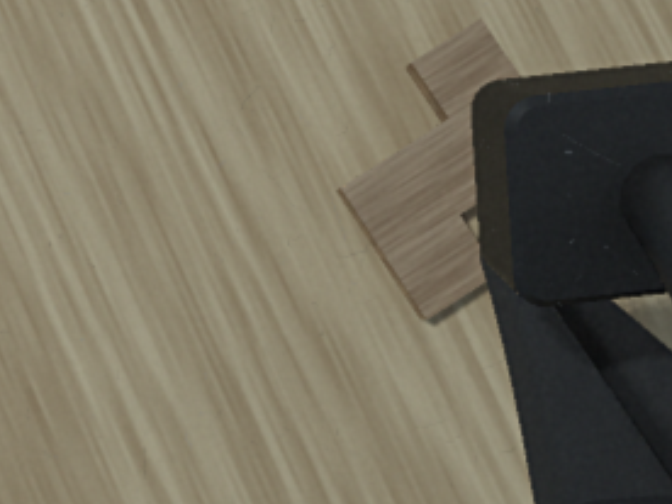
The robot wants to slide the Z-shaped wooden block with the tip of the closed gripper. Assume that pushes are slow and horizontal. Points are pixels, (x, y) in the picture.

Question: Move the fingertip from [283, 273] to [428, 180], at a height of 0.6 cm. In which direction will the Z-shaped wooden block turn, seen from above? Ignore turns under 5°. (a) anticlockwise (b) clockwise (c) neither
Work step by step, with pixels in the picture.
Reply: In the picture, it goes mostly right.
The center of mass is at [450, 168].
The push's line passes through the center of mass.
Pushing right, through the center of mass, slides it with almost no turn.
Answer: c
